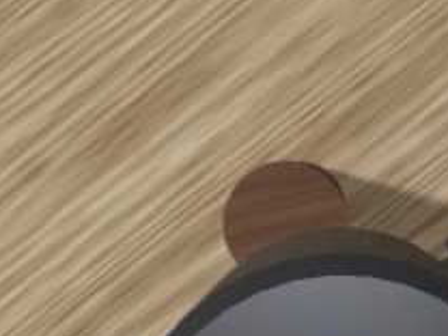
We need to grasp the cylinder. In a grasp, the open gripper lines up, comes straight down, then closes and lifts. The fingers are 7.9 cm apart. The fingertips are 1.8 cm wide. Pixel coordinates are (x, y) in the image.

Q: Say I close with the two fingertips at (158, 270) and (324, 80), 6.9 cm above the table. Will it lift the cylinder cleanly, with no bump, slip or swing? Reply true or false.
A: false
